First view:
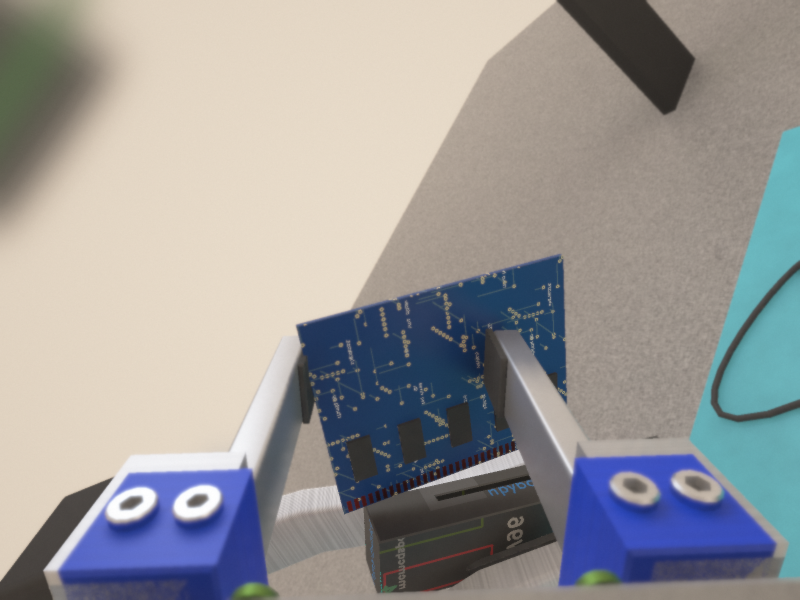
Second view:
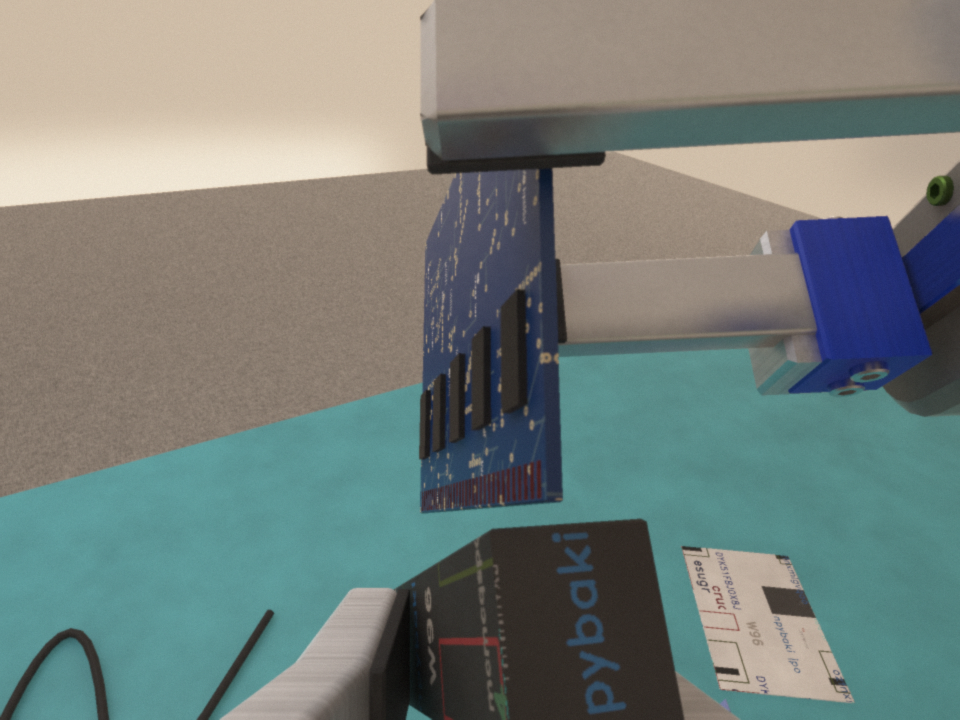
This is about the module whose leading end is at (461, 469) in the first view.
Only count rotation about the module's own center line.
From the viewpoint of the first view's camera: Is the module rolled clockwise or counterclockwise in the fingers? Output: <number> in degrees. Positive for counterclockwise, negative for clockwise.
17
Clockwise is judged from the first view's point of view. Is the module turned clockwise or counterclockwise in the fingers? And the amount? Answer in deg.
Counterclockwise, 17°
